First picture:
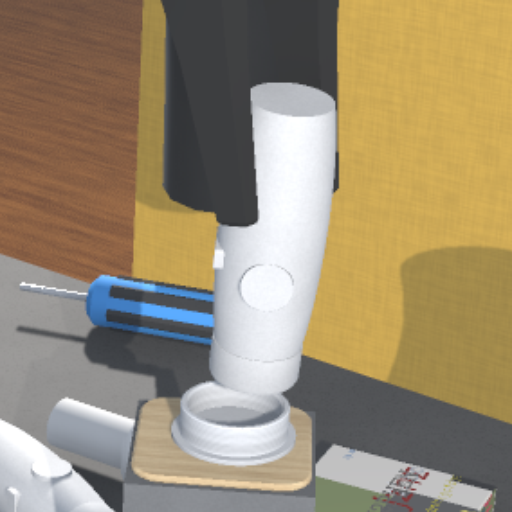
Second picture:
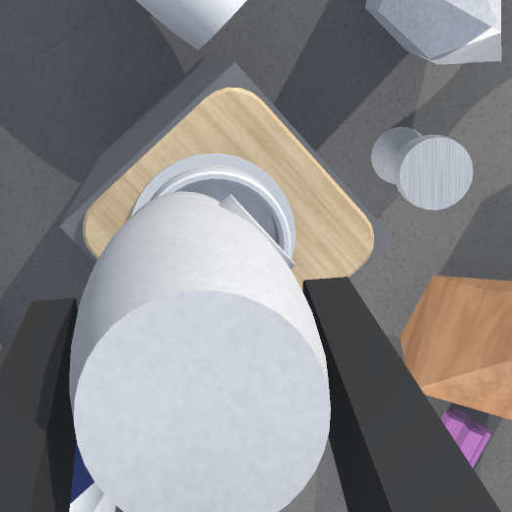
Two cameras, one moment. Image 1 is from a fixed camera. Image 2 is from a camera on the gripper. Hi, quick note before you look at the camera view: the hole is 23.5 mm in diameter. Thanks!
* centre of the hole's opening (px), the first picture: (235, 403)
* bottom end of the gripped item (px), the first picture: (253, 373)
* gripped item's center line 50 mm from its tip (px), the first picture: (278, 194)
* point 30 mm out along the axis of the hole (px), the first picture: (242, 294)
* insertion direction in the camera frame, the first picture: [-0.03, 0.92, 0.39]
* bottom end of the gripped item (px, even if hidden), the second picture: (183, 256)
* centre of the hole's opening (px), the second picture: (214, 247)
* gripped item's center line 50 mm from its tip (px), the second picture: (192, 334)
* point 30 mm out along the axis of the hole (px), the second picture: (226, 299)
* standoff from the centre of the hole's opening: 6.7 mm
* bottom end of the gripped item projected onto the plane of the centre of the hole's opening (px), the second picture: (183, 247)
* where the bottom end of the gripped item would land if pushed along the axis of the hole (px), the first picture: (251, 396)
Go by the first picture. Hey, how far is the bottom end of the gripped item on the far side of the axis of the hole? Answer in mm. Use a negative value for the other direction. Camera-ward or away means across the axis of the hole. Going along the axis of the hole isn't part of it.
+4.0
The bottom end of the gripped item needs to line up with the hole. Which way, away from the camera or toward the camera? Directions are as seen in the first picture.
toward
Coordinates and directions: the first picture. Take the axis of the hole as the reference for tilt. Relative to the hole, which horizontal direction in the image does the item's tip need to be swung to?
Right
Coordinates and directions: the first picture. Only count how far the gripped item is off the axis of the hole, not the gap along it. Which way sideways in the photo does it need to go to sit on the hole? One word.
left
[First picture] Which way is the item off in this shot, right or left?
It's off to the right.
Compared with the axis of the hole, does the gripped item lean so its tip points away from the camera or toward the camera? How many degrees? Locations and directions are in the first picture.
away, 4°
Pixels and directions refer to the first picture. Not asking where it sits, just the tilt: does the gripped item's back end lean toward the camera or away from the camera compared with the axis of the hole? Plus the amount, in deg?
toward, 4°
